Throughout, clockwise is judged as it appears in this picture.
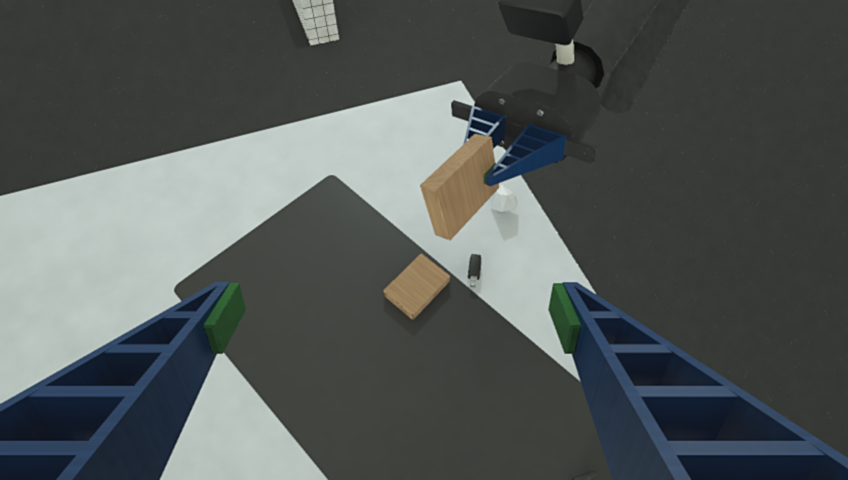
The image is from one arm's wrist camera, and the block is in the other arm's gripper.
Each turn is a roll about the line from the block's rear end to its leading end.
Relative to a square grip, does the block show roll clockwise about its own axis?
no
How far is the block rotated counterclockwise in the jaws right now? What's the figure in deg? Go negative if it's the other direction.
10
